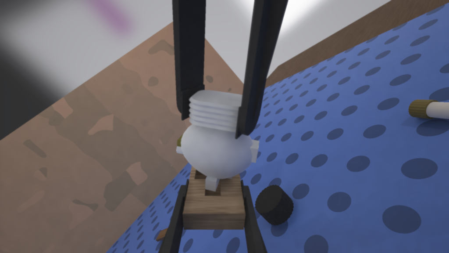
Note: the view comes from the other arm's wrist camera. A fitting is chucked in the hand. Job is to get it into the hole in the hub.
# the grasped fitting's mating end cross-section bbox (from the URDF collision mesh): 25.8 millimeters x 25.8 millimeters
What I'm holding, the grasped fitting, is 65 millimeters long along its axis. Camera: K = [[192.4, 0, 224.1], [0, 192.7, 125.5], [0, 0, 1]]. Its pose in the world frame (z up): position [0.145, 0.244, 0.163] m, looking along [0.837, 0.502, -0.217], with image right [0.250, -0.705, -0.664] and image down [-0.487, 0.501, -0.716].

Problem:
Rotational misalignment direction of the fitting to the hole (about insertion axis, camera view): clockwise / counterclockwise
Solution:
clockwise
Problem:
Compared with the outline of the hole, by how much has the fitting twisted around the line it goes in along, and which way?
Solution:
Clockwise, 14.3°.
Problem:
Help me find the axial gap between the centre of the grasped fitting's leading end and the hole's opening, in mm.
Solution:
2.1 mm
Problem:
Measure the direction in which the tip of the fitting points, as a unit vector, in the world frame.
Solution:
[-0.08, 0.73, -0.68]
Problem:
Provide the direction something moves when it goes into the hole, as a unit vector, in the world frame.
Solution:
[-0.07, 0.70, -0.71]
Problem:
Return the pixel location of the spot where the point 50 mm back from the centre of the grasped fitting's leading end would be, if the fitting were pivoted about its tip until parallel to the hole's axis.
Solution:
(216, 119)
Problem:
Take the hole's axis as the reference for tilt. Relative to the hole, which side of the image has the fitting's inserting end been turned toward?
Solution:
Left
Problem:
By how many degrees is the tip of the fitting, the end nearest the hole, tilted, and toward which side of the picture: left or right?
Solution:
2.3° to the left
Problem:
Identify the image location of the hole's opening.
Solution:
(213, 181)
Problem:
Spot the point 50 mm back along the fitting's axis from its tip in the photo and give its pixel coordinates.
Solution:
(219, 119)
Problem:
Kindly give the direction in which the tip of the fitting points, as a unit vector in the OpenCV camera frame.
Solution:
[-0.08, 0.89, 0.45]
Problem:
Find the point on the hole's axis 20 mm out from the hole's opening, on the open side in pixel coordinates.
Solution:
(213, 160)
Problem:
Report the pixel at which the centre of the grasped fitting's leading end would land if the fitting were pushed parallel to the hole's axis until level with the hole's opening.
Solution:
(214, 181)
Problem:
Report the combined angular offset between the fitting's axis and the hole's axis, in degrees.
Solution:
2.3°
